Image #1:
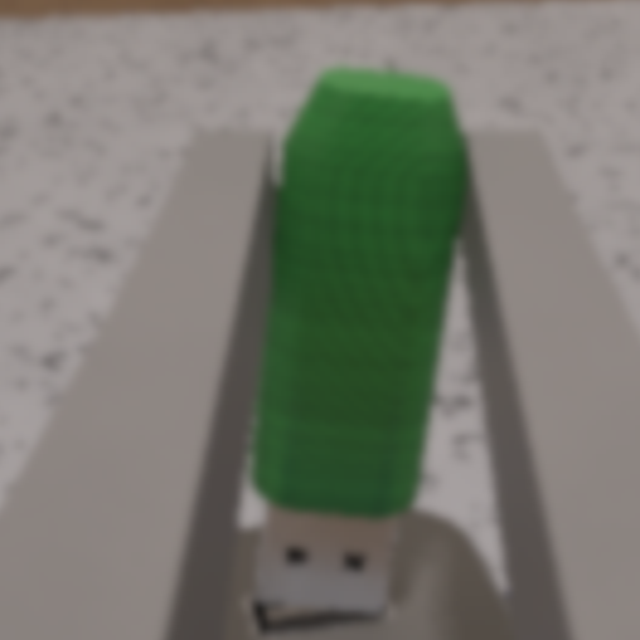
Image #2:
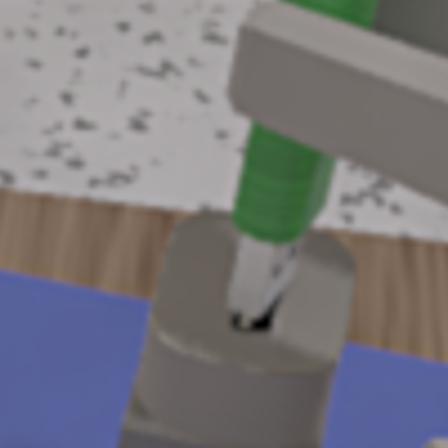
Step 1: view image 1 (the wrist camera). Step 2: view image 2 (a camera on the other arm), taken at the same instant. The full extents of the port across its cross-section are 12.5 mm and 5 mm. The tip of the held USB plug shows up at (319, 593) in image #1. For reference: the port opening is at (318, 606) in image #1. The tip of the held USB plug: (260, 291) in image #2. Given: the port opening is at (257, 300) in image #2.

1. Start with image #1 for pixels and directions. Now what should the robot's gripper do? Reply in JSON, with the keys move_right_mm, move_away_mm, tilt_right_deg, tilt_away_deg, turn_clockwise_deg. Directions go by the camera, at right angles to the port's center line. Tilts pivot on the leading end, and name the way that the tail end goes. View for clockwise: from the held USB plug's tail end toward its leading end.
{"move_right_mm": 0.0, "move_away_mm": 0.0, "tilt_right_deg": -4, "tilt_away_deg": -1, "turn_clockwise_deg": -16}
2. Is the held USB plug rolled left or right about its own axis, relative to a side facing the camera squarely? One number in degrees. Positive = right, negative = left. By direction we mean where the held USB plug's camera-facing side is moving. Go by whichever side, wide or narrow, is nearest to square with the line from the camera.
3.1
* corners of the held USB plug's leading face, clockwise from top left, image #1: (258, 571), (382, 583), (383, 616), (254, 603)
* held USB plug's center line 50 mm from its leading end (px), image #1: (385, 87)
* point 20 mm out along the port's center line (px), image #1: (325, 426)
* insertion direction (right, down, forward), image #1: [-0.04, 0.93, 0.38]
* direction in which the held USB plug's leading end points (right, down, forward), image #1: [-0.12, 0.93, 0.35]
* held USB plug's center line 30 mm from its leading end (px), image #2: (306, 87)
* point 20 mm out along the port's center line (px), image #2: (286, 176)
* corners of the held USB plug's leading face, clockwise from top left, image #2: (262, 263), (294, 275), (258, 320), (225, 308)
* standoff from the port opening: 1.5 mm
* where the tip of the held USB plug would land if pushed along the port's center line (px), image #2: (258, 300)
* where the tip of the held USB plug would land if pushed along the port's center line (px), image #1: (319, 606)
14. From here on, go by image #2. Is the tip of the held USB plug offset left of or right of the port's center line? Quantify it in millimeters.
0.0 mm
